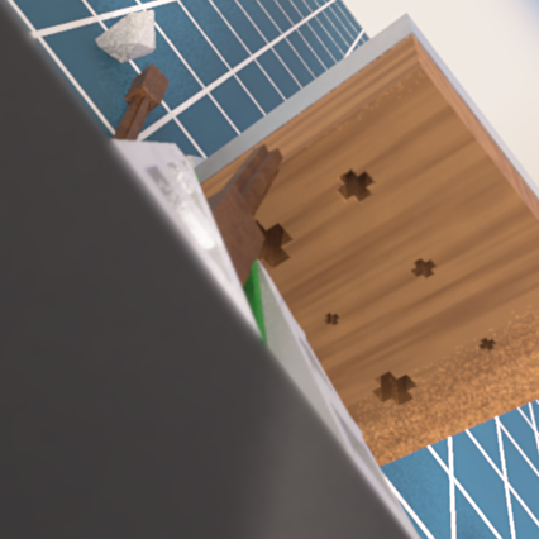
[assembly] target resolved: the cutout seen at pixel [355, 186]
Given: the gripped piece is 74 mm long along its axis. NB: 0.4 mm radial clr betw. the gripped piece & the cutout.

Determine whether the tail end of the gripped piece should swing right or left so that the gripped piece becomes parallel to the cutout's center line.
right
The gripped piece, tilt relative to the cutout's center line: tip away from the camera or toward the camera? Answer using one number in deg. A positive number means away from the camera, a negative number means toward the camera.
13
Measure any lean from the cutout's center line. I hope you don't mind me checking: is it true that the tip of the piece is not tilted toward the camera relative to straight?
Yes
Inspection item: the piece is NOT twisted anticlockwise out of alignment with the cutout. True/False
True
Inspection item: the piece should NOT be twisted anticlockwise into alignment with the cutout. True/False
False
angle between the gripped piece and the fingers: 20°
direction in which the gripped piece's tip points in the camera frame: [0.22, -0.23, 0.95]
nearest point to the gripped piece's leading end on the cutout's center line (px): (355, 192)
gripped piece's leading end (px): (266, 159)
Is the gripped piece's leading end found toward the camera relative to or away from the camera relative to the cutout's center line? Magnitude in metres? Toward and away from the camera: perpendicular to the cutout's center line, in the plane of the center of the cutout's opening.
toward, 0.006 m
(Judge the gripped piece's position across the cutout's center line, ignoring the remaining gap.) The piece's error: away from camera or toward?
Toward the camera.
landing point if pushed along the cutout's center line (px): (268, 154)
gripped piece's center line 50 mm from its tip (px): (225, 220)
